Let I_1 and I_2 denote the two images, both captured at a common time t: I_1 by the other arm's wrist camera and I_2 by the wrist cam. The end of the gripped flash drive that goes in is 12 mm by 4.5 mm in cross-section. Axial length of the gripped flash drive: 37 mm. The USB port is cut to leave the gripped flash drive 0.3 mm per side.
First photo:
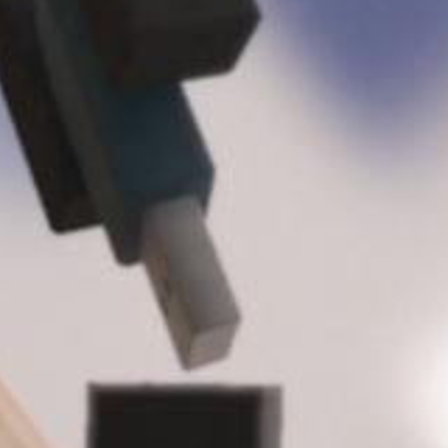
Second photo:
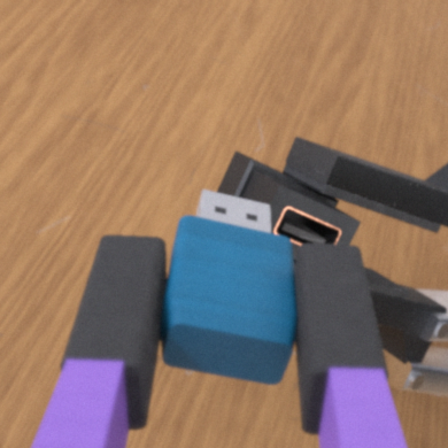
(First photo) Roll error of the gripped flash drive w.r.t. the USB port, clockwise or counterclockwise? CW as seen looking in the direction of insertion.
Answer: counterclockwise
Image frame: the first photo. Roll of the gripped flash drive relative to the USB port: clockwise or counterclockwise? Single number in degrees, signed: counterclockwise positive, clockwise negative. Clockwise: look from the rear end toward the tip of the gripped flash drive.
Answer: 14.7
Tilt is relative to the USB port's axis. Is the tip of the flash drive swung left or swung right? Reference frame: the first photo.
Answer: It's swung right.
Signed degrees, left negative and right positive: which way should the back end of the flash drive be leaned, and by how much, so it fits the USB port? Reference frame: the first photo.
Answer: +21.0°
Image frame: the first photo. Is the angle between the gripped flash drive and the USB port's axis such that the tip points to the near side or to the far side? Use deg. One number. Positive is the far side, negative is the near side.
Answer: -13.3
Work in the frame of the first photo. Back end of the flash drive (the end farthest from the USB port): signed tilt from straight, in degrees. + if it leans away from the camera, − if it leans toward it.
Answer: 13.3°
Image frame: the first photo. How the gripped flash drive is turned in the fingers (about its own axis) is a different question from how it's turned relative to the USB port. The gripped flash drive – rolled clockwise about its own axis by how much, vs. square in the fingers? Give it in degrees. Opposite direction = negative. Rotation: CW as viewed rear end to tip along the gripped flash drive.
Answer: 11.9
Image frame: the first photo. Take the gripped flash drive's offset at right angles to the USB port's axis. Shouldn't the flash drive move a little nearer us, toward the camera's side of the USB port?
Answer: Yes
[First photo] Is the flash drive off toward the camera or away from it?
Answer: away
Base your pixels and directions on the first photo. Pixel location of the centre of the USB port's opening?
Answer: (194, 384)
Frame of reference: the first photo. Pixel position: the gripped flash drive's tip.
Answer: (212, 347)
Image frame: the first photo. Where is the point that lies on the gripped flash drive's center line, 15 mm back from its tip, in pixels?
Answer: (154, 195)
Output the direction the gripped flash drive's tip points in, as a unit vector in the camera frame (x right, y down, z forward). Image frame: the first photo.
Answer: [0.36, 0.90, -0.24]
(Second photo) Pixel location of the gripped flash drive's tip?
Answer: (233, 207)
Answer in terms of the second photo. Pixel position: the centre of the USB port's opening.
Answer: (308, 231)
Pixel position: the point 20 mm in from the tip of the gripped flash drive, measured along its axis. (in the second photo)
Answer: (230, 276)
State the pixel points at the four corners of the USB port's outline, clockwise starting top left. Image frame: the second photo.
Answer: (286, 207), (340, 231), (328, 255), (274, 232)
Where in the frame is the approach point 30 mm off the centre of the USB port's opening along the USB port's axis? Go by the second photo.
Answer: (389, 288)
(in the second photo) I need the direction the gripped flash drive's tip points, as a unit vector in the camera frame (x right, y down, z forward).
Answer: [-0.03, -0.59, 0.80]
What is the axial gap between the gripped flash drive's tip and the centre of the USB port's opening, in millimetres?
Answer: 3 mm
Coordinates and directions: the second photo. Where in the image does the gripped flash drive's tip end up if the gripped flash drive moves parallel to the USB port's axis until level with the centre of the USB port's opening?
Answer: (228, 202)
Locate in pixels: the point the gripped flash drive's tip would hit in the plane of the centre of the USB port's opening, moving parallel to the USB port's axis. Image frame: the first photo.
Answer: (211, 384)
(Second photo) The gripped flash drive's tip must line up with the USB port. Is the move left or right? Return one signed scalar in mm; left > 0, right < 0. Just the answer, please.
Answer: -16
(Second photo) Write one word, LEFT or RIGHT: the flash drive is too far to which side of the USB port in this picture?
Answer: LEFT
